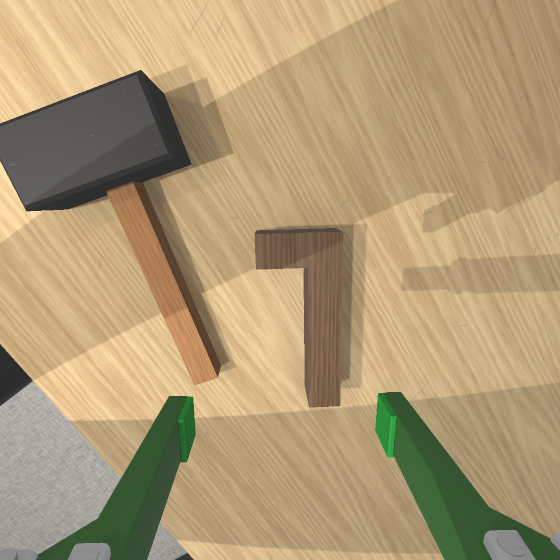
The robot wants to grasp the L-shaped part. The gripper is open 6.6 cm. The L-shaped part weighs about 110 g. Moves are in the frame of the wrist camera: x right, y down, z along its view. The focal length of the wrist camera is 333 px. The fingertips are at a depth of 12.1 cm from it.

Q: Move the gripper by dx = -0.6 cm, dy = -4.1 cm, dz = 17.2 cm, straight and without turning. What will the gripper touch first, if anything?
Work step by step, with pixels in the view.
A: Path of the gripper's tip: (286, 413) to (275, 288)
Height above the table: 18.2 cm to 0.5 cm
After 14.8 cm, a finger hits the L-shaped part at (319, 288).
Answer: The L-shaped part
